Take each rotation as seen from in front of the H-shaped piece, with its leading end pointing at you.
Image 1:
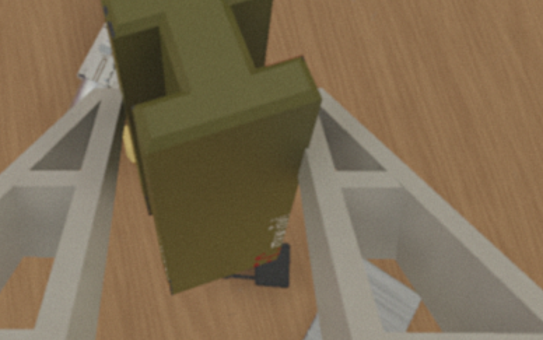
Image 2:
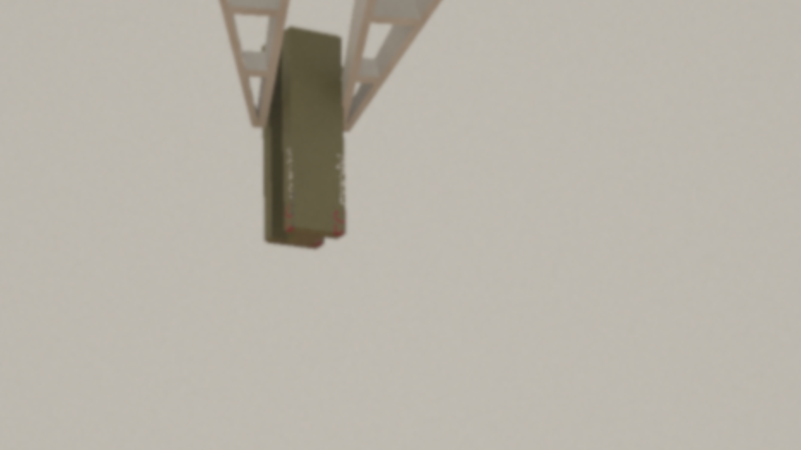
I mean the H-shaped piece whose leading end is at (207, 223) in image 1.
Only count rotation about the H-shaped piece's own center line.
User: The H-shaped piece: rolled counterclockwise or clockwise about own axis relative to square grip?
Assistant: Clockwise

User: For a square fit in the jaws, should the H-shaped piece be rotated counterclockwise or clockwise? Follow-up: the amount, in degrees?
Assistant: 18° counterclockwise
